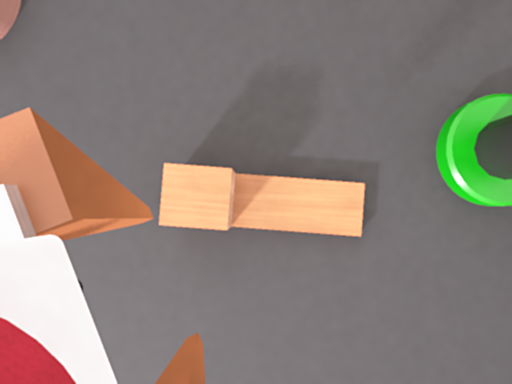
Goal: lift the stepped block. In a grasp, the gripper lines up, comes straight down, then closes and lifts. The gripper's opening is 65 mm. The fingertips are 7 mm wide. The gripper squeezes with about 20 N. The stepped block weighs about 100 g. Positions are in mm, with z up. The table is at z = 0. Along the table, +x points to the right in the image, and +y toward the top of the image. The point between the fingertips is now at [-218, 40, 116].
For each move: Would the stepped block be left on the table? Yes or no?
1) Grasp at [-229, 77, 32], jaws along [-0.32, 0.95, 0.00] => No
